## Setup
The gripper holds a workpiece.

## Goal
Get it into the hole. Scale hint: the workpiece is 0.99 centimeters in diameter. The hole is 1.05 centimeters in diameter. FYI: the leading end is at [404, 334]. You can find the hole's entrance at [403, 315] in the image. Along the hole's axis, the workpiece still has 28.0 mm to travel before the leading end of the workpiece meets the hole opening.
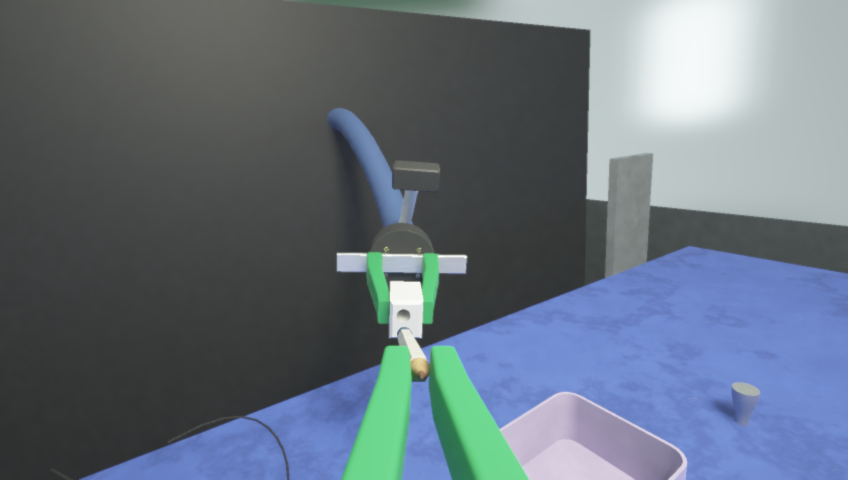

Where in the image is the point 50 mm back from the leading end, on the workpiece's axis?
[407, 343]
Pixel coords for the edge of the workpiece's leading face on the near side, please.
[403, 328]
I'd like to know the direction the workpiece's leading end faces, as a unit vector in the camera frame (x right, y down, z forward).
[-0.09, 0.13, 0.99]
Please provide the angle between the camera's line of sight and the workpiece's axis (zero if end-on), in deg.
6.1 degrees
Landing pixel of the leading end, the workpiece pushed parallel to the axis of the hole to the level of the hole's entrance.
[403, 315]
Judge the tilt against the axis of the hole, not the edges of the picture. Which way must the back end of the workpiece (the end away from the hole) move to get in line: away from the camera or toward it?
Away from the camera
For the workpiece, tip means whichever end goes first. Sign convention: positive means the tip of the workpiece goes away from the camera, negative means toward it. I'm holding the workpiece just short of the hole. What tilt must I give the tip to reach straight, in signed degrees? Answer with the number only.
-22.5
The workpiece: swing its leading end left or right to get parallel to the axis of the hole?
right
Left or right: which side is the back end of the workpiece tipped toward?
Right
